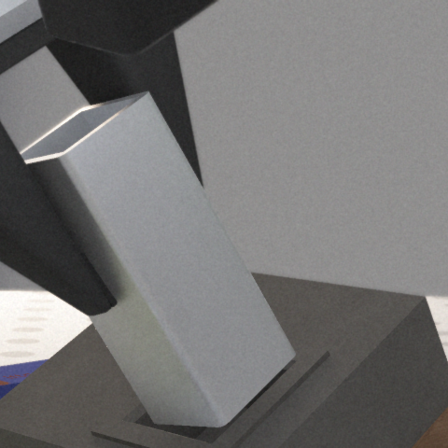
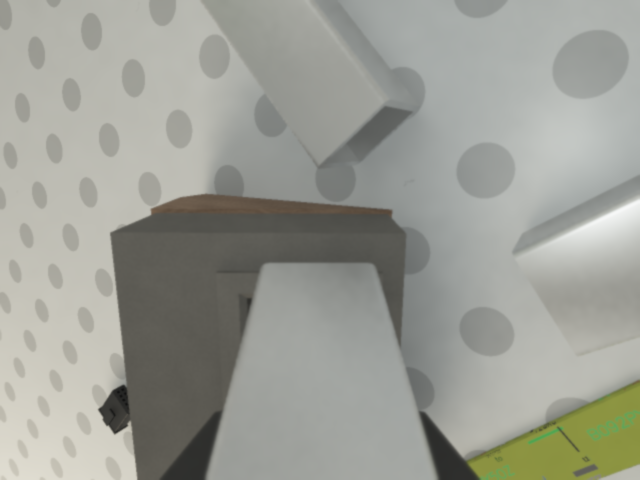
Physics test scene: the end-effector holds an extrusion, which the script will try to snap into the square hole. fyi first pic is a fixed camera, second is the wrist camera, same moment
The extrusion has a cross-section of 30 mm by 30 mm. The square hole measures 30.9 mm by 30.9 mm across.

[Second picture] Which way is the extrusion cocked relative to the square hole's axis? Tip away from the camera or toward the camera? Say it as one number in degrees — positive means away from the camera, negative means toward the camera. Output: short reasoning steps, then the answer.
If it were straight, the extrusion would be seen about 23° from end-on
It's seen about 33° from end-on
Its rear end leans 33 - 23 = 10° away from the camera, so its tip points toward the camera
Answer: -10
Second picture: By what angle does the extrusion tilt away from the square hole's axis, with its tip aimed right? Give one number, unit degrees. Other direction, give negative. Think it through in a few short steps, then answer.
Tip at (318, 313)
30 mm back along its center line: (319, 394)
If it were straight, that would be at (317, 372)
The difference has a component of 3.2 px right
At about 4.94 px/mm, that's 3.2 / 4.94 = 0.6 mm
Its rear end leans asin(0.6 / 30) = 1° that way, so its tip points left
Answer: -1
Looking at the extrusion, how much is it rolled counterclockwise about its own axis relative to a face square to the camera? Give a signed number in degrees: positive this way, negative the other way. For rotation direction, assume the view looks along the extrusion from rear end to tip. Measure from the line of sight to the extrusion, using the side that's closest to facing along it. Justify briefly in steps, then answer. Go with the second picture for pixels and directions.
Across its tip, its midline runs from (262, 313) to (373, 313)
Square to the camera, that would run from (262, 313) to (373, 312)
So it's rolled about 1° clockwise
Answer: -1
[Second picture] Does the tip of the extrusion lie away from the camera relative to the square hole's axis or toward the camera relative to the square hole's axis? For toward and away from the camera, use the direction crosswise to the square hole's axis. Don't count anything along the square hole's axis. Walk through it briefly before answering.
The second picture: tip at (318, 313), square hole at (300, 349)
The first picture: tip at (224, 388), square hole at (208, 390)
Let g be the gap along the axis, d the offset away from the second picture's camera, and s the offset to the right in the second picture
s ≈ 4.5 mm
In the second picture it looks -9.9 mm out along the axis: 0.46 g + 0.89 d - 0.03 s = -9.9
In the first picture it looks -1.0 mm out along the axis: 0.86 g + 0.44 d - 0.26 s = -1.0
Solving: g = 7.9 mm, d = -15.1 mm
Answer: toward
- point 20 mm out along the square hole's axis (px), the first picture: (181, 329)
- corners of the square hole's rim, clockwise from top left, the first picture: (131, 417), (206, 348), (286, 364), (211, 437)
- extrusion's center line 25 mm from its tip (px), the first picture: (176, 307)
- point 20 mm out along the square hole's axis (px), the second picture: (296, 388)
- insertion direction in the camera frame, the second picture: [0.00, -0.22, 0.97]
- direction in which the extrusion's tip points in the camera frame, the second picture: [-0.01, -0.39, 0.92]
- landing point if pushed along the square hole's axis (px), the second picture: (318, 302)
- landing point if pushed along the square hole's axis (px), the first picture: (235, 412)
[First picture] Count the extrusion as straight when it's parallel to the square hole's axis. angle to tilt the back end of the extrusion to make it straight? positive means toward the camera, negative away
+8°
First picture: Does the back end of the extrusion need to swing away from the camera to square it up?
No
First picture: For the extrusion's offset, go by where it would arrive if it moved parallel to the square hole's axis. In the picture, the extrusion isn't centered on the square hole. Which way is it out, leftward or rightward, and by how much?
Rightward, 4.0 mm
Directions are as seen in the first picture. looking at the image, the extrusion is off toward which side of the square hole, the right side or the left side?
the right side
